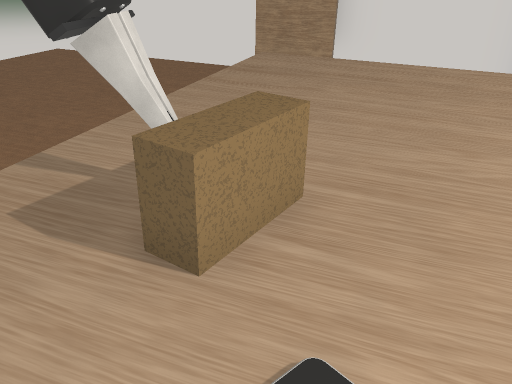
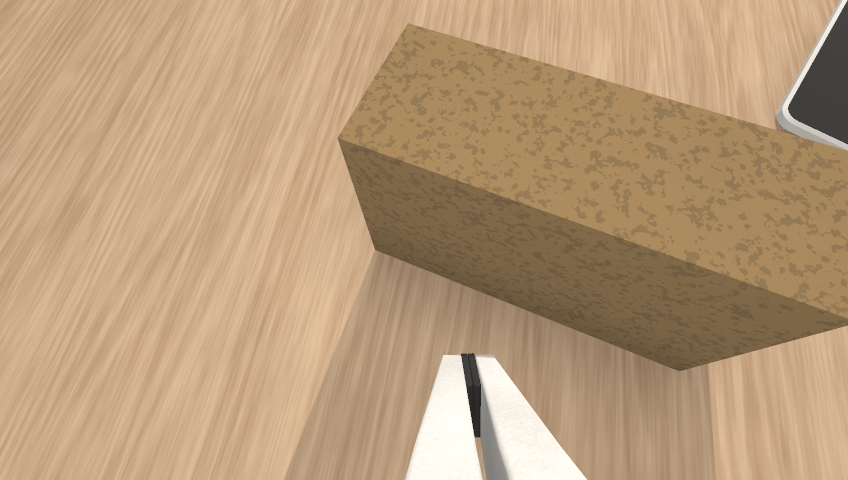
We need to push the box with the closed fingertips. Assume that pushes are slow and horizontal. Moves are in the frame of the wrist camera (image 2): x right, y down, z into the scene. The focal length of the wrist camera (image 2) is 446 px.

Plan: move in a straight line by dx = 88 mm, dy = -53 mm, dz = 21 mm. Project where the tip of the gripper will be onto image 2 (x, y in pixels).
[694, 218]

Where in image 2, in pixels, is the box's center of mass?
[557, 215]

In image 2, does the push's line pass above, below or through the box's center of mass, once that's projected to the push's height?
Below it

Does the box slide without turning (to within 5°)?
No

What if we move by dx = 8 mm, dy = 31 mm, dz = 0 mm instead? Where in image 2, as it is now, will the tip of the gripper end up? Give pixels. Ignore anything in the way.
[490, 468]

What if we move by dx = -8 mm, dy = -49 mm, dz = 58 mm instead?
[437, 231]

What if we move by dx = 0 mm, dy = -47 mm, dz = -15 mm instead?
[472, 234]

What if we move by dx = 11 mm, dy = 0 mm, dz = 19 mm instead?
[493, 361]

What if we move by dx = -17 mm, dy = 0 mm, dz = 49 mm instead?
[417, 342]

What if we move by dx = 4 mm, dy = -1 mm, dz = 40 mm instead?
[466, 345]

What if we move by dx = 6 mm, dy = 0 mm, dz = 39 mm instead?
[473, 347]

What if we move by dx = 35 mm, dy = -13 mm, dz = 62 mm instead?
[528, 308]
